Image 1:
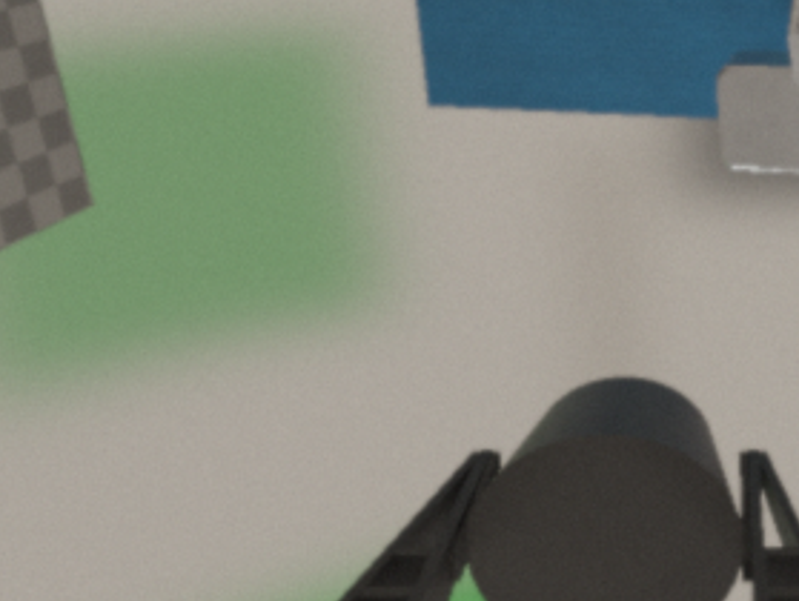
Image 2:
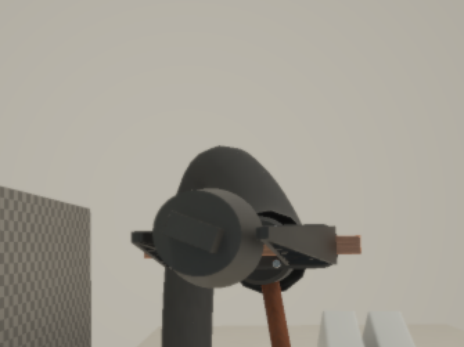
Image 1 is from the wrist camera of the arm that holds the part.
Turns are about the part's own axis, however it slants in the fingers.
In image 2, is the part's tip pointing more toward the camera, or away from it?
toward
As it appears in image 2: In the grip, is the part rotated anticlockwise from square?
no
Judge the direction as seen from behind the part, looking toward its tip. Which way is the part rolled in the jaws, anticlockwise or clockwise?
anticlockwise
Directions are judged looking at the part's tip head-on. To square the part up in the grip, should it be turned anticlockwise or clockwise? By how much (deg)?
anticlockwise, 21°
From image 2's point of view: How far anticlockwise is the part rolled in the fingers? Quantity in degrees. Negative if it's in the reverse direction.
-21
